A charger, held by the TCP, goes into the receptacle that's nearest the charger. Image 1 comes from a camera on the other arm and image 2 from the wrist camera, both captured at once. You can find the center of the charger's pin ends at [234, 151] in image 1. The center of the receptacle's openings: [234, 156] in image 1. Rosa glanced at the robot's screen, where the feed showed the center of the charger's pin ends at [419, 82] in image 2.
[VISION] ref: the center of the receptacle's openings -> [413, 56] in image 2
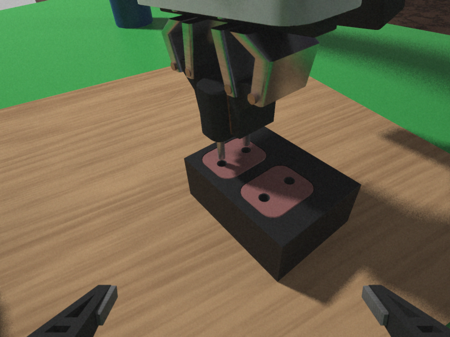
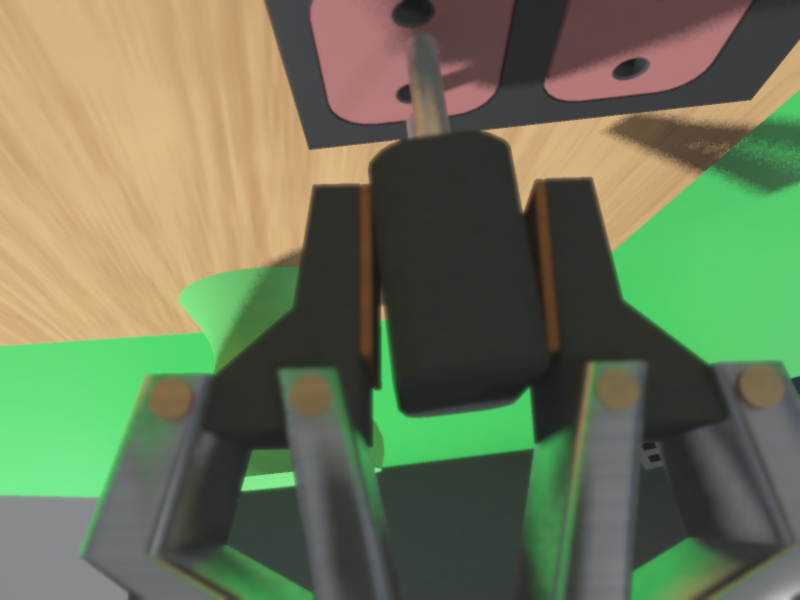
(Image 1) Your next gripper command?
It's lined up and straight, so push it straight in.
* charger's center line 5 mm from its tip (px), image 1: [234, 144]
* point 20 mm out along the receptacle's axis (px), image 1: [233, 129]
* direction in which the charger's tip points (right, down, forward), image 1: [0.05, 0.73, 0.68]
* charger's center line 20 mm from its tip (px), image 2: [437, 205]
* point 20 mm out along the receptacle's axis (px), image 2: [430, 176]
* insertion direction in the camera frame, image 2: [-0.11, -0.95, 0.30]
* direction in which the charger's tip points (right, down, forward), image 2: [-0.12, -0.95, 0.29]
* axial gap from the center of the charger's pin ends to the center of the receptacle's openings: 4 mm
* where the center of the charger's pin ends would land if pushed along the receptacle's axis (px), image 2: [416, 57]
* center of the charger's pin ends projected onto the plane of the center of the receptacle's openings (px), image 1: [234, 156]
